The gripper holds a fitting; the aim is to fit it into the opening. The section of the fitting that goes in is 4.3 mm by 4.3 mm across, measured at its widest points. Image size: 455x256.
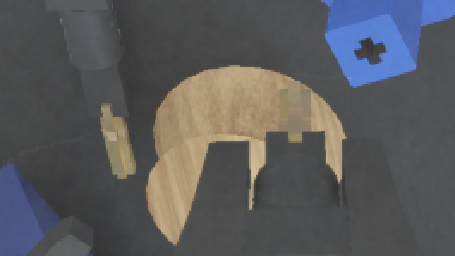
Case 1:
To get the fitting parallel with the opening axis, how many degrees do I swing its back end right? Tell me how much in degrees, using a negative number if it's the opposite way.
-6

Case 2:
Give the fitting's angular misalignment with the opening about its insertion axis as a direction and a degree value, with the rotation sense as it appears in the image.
clockwise 23 deg

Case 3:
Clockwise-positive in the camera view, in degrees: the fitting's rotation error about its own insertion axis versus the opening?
23°

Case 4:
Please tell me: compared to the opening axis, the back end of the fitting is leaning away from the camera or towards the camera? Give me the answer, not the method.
towards

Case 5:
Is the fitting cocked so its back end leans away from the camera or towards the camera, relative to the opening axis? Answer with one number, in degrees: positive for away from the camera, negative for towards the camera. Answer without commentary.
-15

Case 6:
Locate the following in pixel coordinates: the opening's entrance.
[370, 51]

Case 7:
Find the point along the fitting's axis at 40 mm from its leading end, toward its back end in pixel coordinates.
[296, 240]

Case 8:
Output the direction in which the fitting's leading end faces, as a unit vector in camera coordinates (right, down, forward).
[-0.03, -0.38, 0.93]

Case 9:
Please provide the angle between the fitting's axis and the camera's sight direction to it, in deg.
24°

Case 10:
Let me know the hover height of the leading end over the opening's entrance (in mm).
11 mm

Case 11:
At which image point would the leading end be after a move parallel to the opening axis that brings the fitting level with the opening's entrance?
[305, 45]
